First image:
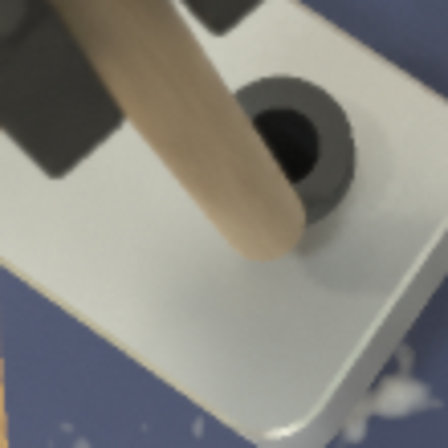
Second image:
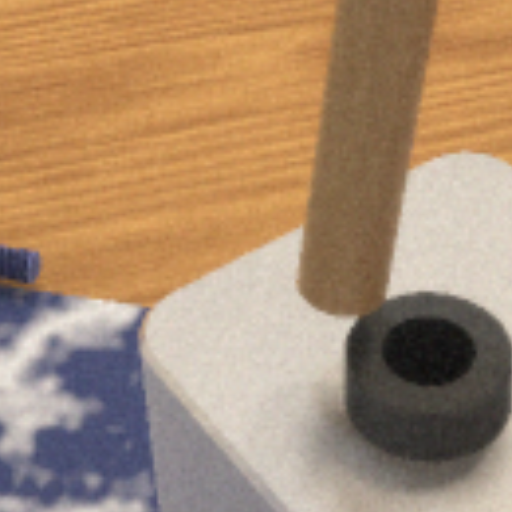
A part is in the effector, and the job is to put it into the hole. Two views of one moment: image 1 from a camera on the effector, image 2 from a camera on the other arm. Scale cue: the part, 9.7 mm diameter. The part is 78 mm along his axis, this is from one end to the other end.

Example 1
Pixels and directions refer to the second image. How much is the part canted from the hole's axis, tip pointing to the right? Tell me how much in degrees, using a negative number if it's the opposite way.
-8
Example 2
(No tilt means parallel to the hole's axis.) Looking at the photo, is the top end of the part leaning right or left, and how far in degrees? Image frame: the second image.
Right, 8°
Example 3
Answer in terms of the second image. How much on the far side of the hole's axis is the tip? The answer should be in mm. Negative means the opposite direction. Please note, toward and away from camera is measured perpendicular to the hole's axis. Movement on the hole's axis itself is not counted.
4.4
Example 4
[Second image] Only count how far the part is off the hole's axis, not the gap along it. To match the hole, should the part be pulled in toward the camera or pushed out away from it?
Pulled in
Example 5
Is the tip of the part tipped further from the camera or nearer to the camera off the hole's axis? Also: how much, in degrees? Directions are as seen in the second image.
5 degrees nearer
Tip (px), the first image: [264, 221]
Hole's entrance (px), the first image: [279, 146]
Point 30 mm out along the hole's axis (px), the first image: [258, 86]
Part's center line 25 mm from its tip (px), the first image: [215, 154]
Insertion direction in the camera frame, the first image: [0.02, 0.24, 0.97]
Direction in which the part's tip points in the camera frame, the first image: [0.14, 0.34, 0.93]
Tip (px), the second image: [341, 286]
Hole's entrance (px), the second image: [428, 350]
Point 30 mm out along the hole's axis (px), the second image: [430, 132]
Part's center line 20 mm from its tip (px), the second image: [366, 134]
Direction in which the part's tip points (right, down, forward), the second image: [-0.10, 0.86, 0.51]
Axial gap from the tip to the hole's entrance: 5.0 mm
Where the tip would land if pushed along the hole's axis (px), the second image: [342, 320]
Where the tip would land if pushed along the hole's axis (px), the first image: [267, 228]
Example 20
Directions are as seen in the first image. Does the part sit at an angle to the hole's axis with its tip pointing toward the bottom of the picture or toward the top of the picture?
Down
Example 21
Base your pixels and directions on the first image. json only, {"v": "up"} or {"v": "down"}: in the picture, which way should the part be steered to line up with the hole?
{"v": "up"}
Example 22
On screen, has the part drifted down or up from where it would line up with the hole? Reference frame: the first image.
Down
